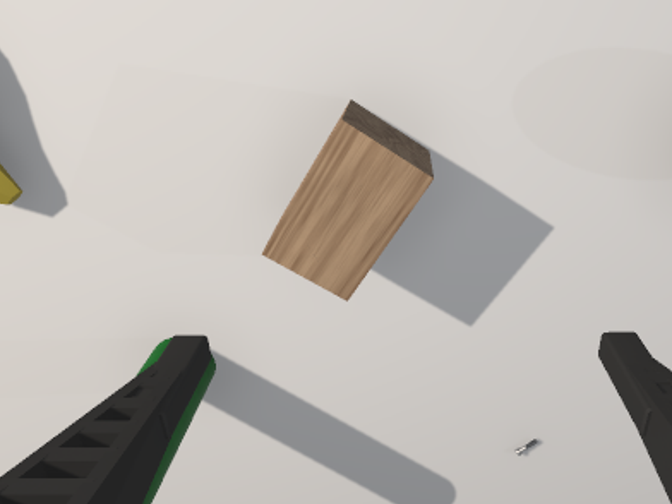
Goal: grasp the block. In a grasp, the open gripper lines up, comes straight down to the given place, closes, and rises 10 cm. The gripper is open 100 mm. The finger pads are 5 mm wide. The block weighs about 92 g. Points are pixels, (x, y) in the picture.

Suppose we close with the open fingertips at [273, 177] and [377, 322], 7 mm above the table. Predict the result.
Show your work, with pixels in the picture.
Way in: clear.
The fingers overlap it by 39 mm from their tips.
They meet a corner or a slope.
That's too steep for friction to hold.
Answer: It slips out as the fingers close.
